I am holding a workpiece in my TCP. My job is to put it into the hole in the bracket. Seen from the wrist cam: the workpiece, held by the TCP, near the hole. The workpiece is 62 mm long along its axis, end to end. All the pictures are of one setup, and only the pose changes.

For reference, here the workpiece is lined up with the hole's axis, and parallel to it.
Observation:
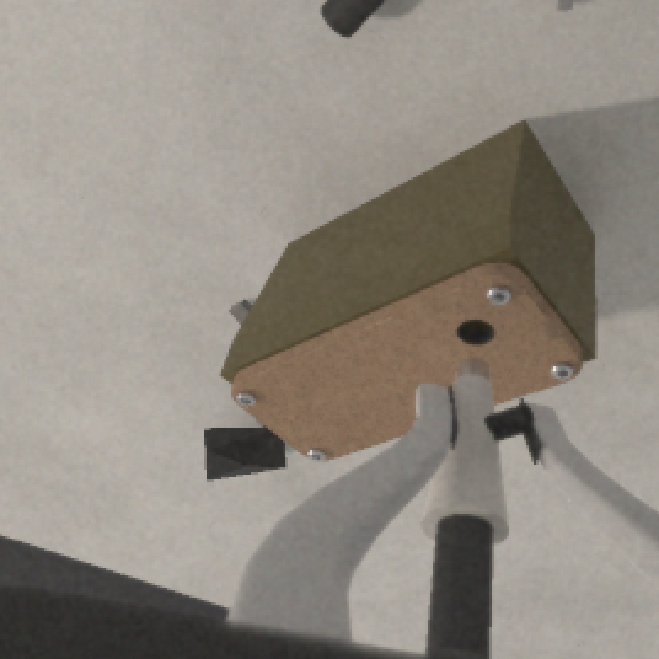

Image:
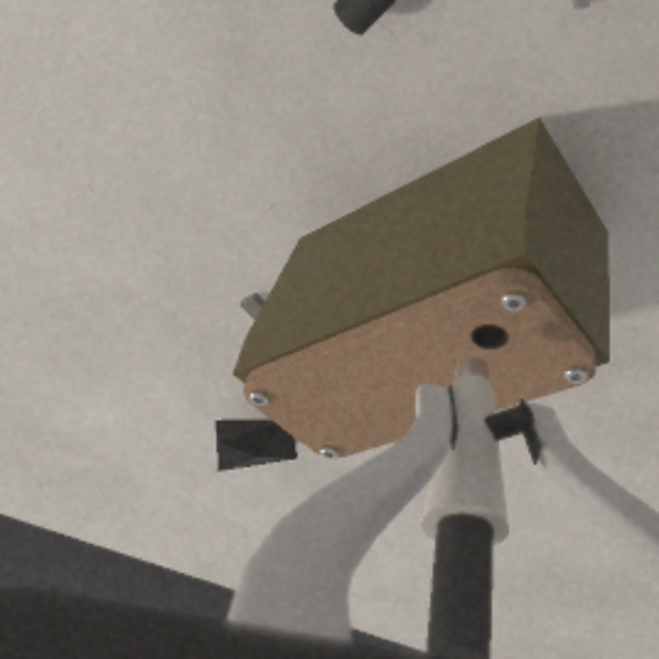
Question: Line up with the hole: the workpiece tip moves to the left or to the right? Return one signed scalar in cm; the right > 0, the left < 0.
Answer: 0.32
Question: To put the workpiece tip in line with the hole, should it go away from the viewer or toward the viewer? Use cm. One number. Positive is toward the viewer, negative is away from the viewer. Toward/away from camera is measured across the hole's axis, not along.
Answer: -0.06
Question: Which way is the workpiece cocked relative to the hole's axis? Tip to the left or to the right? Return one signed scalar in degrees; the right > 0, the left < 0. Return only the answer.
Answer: -1
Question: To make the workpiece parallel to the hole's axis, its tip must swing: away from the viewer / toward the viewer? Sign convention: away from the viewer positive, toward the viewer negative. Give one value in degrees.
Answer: -2
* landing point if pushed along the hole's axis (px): [476, 334]
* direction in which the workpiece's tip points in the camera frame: [0.10, -0.68, 0.72]

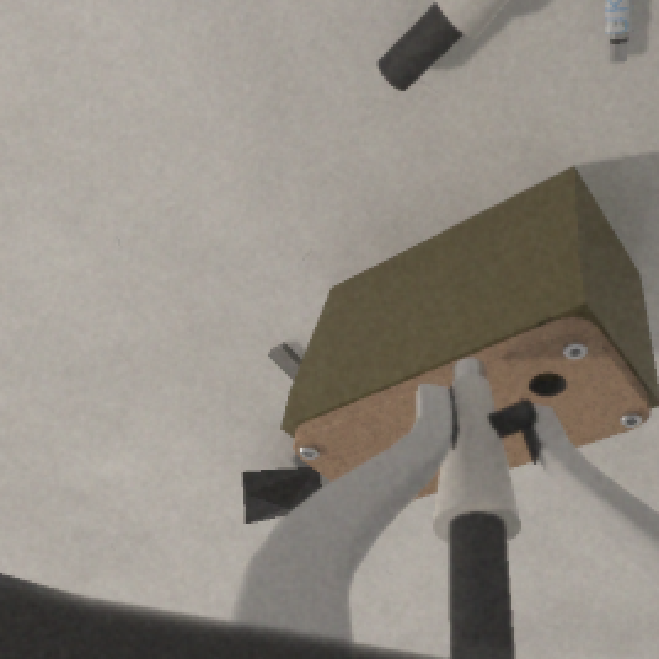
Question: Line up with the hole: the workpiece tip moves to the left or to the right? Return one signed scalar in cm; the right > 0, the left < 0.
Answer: 1.76
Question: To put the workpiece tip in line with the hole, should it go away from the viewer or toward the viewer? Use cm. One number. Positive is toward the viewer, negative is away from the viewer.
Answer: -1.21
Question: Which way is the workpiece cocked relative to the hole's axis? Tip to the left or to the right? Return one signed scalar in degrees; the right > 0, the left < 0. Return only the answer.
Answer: -2
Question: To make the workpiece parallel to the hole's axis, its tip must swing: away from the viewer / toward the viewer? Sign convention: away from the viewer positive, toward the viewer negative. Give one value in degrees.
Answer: -1
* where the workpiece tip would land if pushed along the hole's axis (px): [470, 353]
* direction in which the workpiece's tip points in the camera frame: [0.02, -0.67, 0.74]

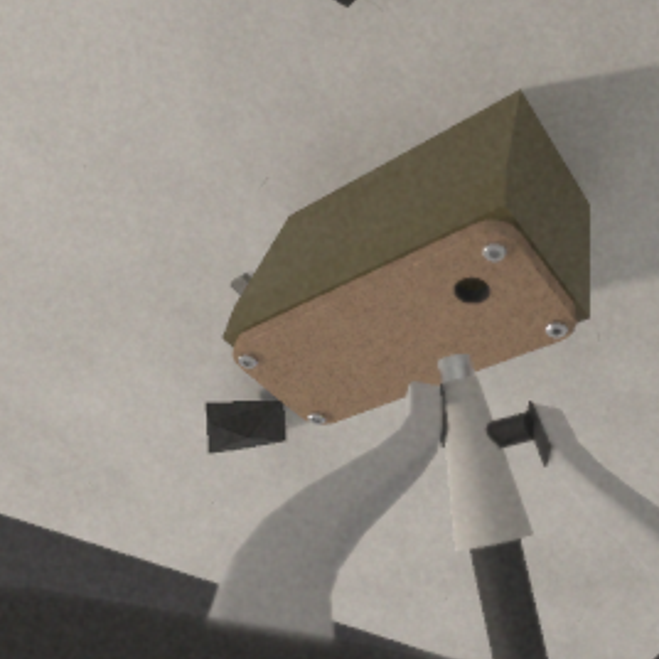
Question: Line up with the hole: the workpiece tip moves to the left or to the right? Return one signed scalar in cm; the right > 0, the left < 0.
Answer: 0.30
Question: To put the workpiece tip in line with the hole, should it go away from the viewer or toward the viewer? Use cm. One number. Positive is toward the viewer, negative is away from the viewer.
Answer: -0.05
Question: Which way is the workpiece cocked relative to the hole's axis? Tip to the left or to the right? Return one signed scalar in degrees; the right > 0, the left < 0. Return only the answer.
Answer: -17
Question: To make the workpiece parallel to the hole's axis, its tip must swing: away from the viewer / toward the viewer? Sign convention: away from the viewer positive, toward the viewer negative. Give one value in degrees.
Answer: 30
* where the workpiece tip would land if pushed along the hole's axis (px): [459, 288]
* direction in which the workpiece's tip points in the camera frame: [-0.20, -0.94, 0.29]
